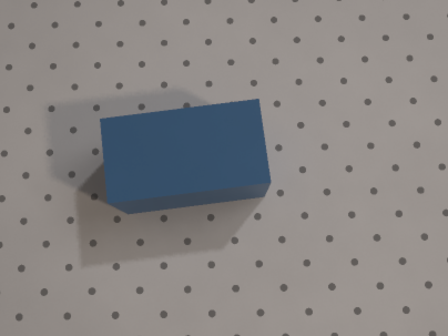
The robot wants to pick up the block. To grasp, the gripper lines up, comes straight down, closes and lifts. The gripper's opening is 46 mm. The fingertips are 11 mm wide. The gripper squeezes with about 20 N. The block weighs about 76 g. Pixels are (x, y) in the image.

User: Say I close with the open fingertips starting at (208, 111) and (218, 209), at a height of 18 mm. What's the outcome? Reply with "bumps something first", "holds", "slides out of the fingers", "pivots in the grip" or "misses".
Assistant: holds
